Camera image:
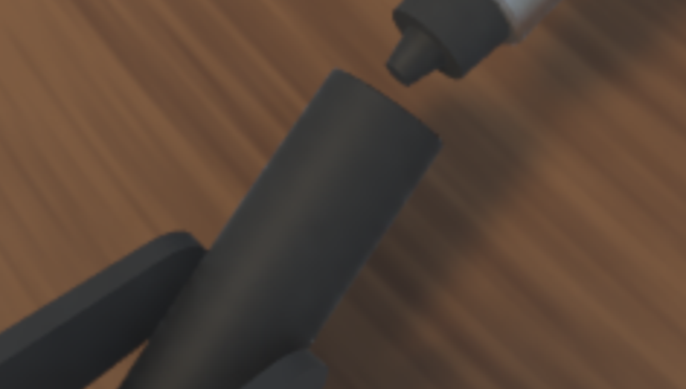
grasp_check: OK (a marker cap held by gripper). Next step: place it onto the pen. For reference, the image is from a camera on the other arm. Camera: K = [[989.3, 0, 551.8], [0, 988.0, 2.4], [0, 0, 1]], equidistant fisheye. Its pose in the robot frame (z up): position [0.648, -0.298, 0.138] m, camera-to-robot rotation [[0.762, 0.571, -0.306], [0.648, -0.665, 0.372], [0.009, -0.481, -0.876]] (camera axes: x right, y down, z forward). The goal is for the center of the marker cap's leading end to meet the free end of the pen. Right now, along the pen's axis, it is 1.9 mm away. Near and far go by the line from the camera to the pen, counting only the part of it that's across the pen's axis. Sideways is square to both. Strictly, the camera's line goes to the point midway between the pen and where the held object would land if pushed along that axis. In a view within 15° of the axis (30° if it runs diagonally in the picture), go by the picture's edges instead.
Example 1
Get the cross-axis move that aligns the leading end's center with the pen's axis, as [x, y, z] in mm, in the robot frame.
[1.2, 0.0, 8.3]

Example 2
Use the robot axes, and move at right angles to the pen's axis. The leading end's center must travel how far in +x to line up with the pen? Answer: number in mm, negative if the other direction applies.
+1.2

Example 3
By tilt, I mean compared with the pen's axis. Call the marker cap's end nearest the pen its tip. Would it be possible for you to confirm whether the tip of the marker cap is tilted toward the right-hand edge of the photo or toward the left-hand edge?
It is tilted toward the left-hand edge.

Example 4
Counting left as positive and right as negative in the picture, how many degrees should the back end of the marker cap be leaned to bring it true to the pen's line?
10°

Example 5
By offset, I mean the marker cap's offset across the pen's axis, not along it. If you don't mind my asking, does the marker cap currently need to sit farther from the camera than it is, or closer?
closer

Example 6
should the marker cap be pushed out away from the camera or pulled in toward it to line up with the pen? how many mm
pulled in toward the camera, 8.1 mm

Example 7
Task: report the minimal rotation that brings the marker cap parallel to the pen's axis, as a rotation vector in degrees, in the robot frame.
[-8, 0, -8]

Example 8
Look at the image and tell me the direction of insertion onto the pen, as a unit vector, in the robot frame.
[-0.01, 1.00, 0.00]

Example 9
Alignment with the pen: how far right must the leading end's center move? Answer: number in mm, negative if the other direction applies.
-2.0

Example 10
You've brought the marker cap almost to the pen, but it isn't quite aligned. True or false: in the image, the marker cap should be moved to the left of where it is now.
True

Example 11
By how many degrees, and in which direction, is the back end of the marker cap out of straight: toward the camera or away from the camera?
4°, away from the camera

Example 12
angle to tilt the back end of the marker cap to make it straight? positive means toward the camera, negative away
+4°

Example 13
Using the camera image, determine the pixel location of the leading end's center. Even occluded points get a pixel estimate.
[388, 106]

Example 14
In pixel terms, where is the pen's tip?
[396, 75]

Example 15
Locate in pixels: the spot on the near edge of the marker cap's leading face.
[395, 101]

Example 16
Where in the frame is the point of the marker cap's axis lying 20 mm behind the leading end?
[302, 233]

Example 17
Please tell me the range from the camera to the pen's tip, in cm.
12.2 cm

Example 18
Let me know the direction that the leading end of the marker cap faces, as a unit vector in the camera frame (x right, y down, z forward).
[0.53, -0.80, 0.29]

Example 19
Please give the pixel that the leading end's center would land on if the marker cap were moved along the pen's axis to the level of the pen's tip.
[398, 96]
